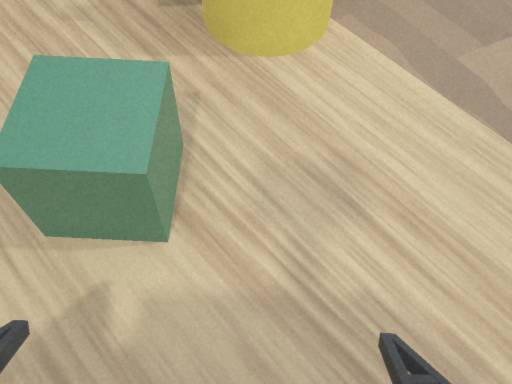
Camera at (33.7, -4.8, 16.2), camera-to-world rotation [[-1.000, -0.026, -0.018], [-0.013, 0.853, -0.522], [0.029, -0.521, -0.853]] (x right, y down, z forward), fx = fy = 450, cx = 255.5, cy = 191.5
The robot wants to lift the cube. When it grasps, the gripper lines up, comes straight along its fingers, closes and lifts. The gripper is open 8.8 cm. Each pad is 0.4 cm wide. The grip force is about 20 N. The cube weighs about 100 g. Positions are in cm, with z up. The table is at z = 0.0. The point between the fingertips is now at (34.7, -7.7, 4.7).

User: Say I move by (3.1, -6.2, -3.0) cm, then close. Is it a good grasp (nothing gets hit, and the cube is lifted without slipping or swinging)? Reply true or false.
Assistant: true

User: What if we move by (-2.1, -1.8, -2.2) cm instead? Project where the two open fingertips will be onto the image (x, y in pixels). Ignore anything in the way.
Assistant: (139, 289) and (419, 299)

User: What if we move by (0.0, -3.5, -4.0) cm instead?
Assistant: (100, 259) and (339, 268)
